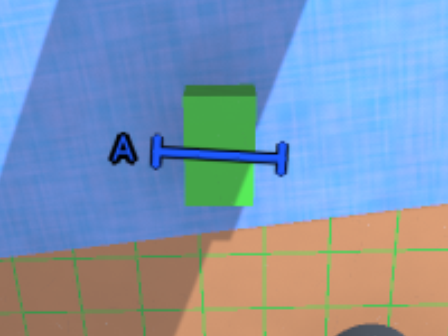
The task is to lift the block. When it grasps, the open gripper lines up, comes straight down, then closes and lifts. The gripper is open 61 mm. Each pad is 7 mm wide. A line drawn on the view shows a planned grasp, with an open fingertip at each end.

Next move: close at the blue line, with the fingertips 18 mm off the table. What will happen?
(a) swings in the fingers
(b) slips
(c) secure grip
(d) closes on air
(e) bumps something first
c
